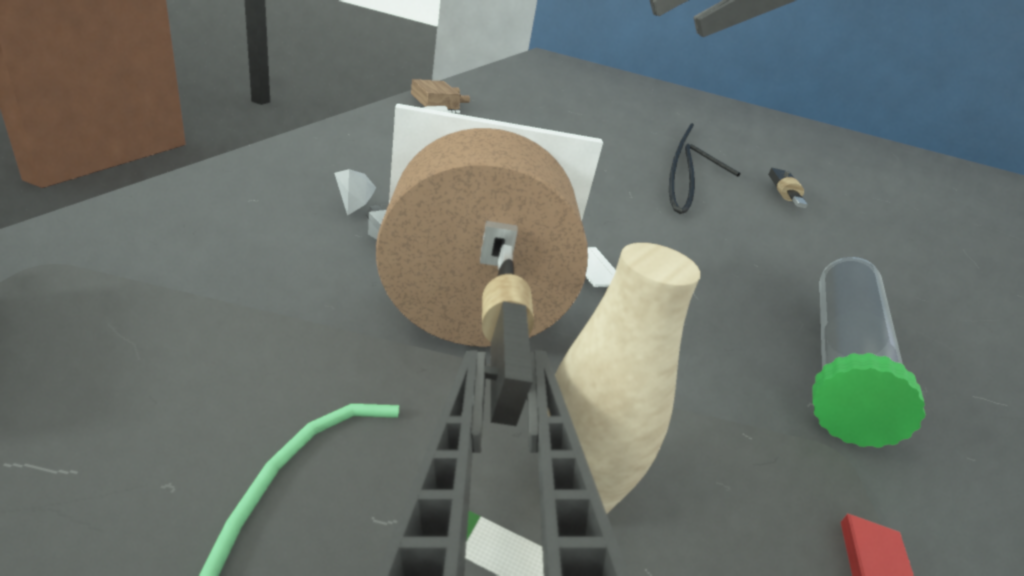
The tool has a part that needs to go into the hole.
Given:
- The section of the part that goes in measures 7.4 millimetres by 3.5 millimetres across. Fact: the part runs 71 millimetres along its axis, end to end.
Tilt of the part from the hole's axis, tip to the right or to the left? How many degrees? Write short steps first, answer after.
Tip at [505, 253]
50 mm back along its center line: [508, 347]
If it were straight, that would be at [505, 344]
The difference has a component of 3.4 px to the right
At about 3.66 px/mm, that's 3.4 / 3.66 = 0.9 mm
Its tail end leans asin(0.9 / 50) = 1° that way, so its tip points to the left
Answer: left, 1 deg
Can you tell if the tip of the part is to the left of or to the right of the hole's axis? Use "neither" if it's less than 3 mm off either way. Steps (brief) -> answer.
Tip at [505, 253], hole at [498, 247]
Gap along the axis ≈ 4.0 mm
Pushed straight in, it lands at [505, 248]
Its miss has a component of 6.9 px to the right
Scale that way ≈ 2.84 px/mm
Offset = 6.9 / 2.84 = 2.4 mm
Answer: neither
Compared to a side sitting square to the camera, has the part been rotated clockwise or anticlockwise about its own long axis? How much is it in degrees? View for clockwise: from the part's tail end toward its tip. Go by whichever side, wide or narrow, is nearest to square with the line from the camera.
clockwise, 16 deg
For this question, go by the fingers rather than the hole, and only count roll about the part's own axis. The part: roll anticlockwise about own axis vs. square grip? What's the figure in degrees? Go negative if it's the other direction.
-14
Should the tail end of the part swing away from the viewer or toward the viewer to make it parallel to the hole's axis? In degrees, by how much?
toward, 1 deg
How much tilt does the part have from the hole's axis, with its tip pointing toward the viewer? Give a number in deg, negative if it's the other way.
1
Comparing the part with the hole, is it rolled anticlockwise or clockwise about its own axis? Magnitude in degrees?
clockwise, 4 deg
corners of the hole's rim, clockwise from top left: [494, 237], [505, 238], [501, 257], [491, 255]
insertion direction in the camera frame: [-0.01, -0.54, 0.84]
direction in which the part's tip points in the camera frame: [-0.03, -0.56, 0.83]
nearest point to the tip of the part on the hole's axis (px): [498, 253]
